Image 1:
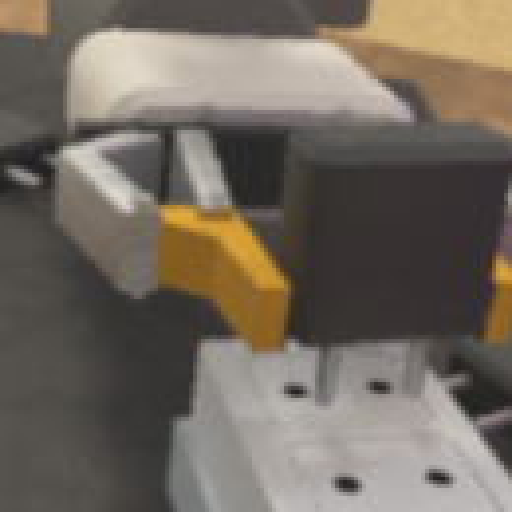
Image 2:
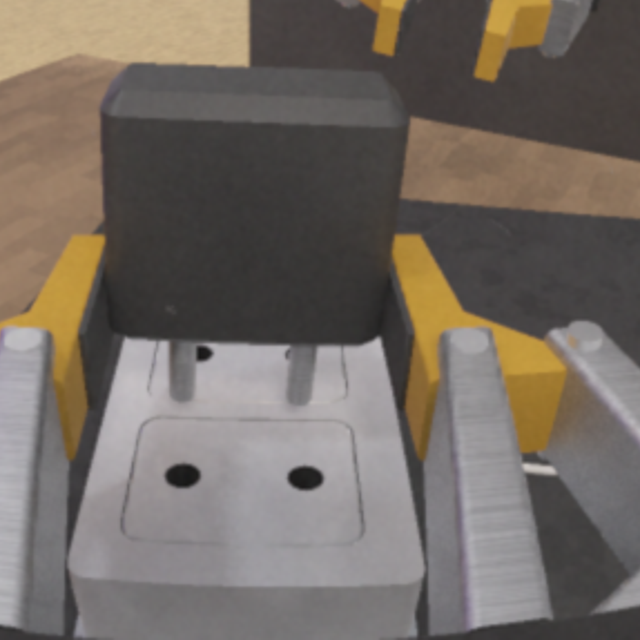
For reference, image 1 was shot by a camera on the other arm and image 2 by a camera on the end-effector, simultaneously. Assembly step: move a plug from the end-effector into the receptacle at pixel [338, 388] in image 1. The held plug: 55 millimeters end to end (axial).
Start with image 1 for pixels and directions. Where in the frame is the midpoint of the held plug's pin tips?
(368, 398)
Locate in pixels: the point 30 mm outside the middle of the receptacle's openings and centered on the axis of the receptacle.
(362, 260)
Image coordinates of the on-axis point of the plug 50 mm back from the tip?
(401, 159)
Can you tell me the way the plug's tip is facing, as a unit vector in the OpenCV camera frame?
[-0.10, 0.86, 0.50]
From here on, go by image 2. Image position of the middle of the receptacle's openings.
(244, 477)
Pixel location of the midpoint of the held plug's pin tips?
(240, 398)
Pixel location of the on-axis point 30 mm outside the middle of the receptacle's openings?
(243, 321)
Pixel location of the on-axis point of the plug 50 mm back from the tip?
(254, 114)
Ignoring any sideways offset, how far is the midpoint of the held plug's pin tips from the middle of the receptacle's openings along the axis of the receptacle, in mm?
5.8 mm
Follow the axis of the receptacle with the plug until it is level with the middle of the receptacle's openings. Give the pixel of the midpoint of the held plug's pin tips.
(240, 423)
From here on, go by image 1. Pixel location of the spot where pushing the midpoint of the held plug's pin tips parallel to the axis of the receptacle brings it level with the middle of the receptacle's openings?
(363, 422)
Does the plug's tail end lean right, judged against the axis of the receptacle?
No
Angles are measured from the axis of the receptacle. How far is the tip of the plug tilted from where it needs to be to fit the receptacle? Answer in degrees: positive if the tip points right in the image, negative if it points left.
+3°
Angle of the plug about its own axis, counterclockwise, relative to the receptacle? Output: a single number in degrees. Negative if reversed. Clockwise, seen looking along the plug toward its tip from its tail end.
2
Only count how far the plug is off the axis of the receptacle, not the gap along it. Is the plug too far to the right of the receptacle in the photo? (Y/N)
Y
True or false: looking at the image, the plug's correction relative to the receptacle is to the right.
False
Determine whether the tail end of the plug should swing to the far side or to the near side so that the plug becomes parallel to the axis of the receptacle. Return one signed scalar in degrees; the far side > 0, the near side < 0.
-1
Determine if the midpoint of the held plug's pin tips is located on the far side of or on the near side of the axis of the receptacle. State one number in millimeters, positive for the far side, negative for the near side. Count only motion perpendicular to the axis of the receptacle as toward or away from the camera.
-11.2
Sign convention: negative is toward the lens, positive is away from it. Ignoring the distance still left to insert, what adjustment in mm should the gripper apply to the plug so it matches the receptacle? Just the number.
11.2
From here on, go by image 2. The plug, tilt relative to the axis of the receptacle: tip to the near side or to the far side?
Far side
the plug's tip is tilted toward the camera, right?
no
